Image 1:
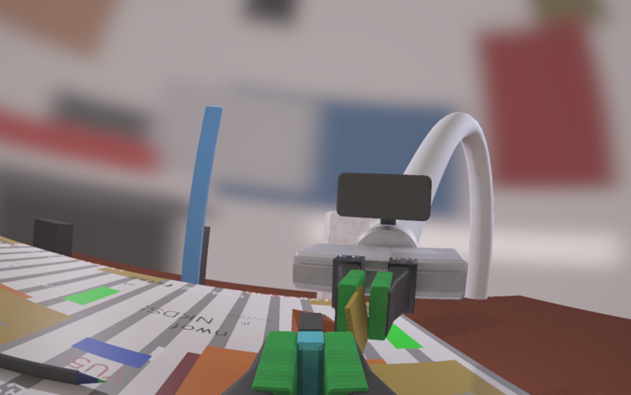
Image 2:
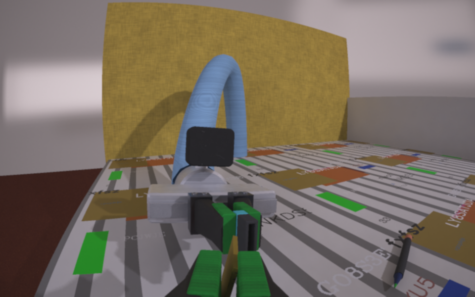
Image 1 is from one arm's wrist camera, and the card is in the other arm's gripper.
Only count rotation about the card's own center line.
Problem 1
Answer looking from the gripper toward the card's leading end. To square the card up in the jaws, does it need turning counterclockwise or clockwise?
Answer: Counterclockwise
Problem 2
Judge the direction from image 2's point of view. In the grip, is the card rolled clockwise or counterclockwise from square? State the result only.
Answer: Clockwise
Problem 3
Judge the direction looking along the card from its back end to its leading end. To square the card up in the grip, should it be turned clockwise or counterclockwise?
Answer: Counterclockwise
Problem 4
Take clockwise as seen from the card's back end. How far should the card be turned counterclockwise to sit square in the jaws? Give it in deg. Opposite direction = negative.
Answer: 12
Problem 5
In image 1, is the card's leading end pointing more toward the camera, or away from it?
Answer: Toward
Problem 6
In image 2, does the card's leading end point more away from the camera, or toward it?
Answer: Away
